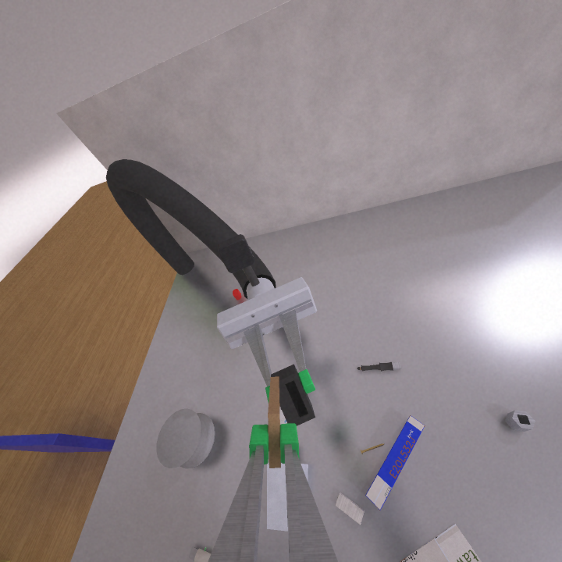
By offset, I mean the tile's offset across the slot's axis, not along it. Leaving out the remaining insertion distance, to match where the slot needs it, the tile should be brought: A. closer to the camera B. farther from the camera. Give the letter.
B
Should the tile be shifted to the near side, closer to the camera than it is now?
No
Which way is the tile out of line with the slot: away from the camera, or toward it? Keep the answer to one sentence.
It is out of line toward the camera.
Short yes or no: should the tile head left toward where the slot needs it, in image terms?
No
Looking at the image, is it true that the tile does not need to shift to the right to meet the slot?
No
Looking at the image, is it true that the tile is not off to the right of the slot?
Yes
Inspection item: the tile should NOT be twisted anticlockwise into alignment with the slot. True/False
False
